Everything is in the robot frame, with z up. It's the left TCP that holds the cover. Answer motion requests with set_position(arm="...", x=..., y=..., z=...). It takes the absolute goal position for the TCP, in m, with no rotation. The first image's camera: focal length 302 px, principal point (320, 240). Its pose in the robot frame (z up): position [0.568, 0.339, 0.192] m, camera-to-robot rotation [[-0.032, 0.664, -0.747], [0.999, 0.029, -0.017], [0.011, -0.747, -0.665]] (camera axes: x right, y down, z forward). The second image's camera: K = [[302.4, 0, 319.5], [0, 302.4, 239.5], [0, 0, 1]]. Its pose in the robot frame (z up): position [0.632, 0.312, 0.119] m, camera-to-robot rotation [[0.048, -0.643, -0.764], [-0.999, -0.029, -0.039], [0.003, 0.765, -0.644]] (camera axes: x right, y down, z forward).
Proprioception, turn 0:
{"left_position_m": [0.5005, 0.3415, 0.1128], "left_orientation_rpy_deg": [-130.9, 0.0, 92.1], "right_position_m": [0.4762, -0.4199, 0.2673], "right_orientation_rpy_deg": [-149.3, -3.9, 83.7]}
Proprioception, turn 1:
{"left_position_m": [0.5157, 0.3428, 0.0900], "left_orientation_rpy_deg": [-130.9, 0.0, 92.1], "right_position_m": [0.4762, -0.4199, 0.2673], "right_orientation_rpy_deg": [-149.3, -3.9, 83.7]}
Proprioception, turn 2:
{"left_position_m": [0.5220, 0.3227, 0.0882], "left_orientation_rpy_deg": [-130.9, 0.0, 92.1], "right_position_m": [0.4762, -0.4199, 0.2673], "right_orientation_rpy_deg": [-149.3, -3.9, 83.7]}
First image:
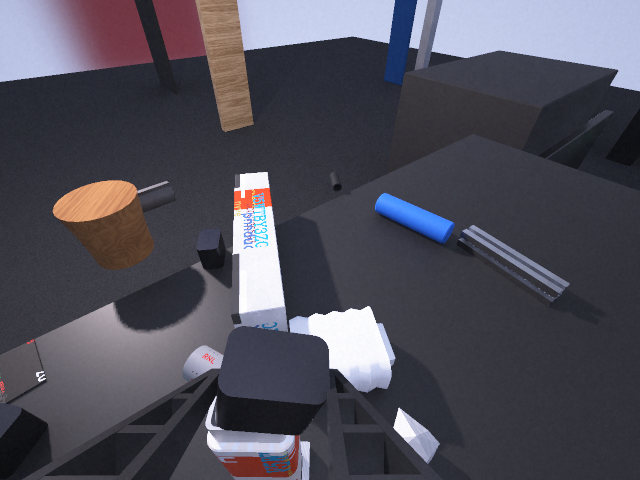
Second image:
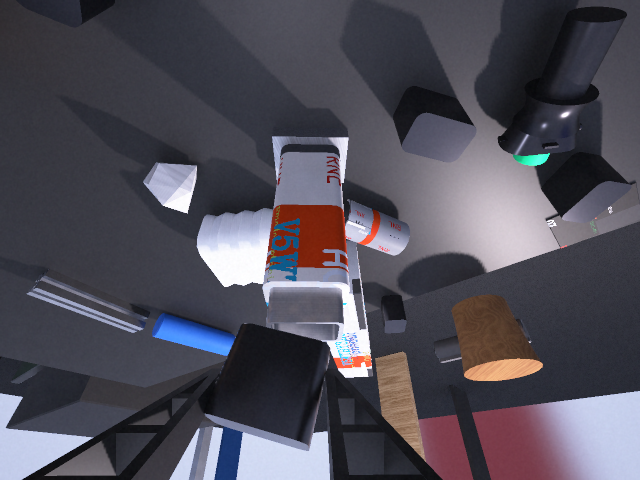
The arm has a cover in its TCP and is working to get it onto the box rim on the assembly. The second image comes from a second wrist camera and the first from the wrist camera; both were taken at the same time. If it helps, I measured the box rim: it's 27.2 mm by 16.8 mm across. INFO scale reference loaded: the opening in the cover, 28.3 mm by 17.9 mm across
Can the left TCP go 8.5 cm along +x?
set_position(arm="left", x=0.6070, y=0.3227, z=0.0882)

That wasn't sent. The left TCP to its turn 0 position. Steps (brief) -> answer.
Now at [0.5220, 0.3227, 0.0882]
Move by [-0.0215, 0.0188, 0.0246]
x: 0.5220 - 0.0215 = 0.5005
y: 0.3227 + 0.0188 = 0.3415
z: 0.0882 + 0.0246 = 0.1128
Answer: set_position(arm="left", x=0.5005, y=0.3415, z=0.1128)

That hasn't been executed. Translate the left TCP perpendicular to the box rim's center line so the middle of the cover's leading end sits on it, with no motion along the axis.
set_position(arm="left", x=0.5224, y=0.3161, z=0.0882)
